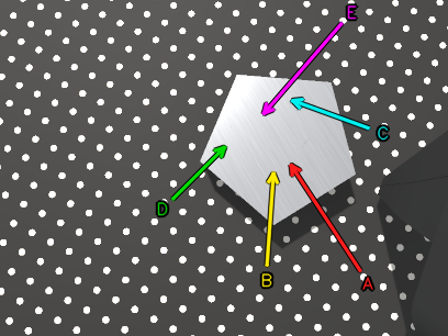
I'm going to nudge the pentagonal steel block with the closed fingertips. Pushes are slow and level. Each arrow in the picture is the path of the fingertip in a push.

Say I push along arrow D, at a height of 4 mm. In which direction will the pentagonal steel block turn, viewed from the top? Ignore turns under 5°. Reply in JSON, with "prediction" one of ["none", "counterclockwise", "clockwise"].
{"prediction": "clockwise"}
